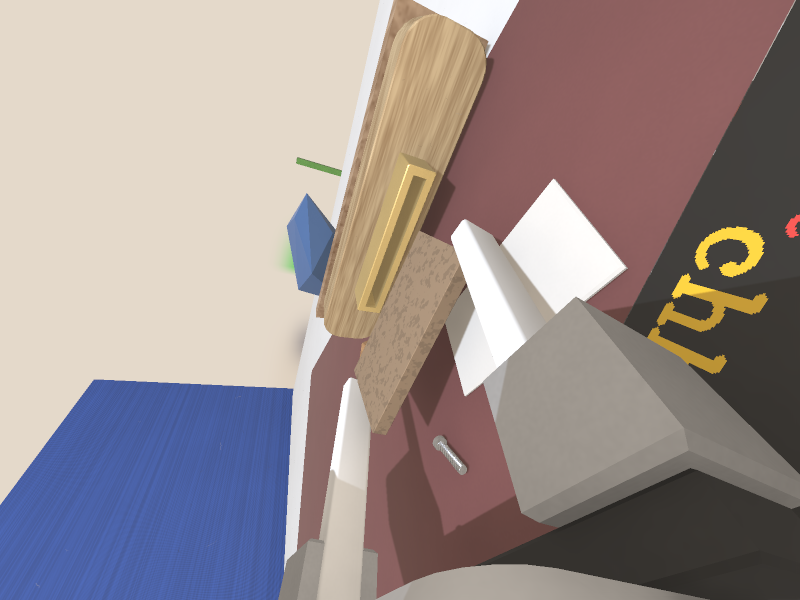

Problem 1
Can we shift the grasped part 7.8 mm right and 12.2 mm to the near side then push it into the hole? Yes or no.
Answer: No. Swing the grasped part's back end 10° left and 15° to the far side, pivoting on its leading end. Turn it 10° counterclockwise, as seen from its back end. Then make that move, and guide it straight in.
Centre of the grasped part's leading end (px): (389, 306)
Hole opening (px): (392, 250)
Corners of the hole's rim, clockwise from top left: (413, 175), (426, 179), (375, 308), (365, 306)
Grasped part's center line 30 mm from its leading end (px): (413, 340)
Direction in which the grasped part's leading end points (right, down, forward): [-0.28, -0.37, 0.88]
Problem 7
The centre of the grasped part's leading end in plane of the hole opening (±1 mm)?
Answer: No
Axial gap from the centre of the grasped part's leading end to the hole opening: 20.6 mm
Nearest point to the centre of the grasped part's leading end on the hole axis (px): (401, 277)
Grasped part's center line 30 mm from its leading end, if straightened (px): (405, 362)
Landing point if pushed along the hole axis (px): (382, 277)
